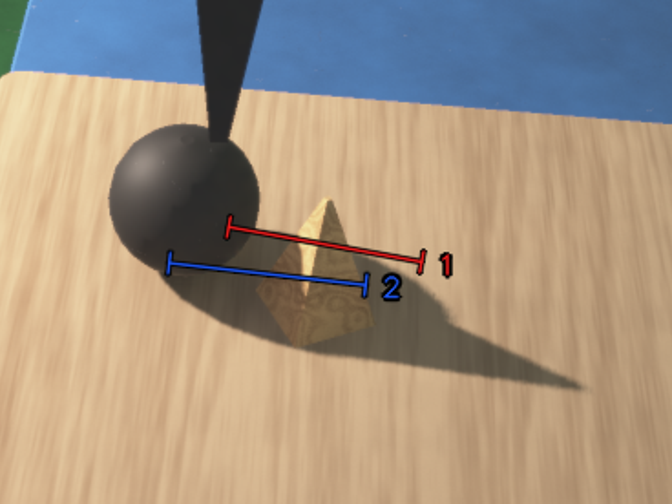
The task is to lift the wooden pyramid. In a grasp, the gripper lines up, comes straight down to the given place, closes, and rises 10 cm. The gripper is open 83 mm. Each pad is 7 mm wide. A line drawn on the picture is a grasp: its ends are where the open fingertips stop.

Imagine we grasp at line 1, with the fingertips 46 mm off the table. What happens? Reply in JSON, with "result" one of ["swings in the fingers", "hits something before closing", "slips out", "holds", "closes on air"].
{"result": "slips out"}
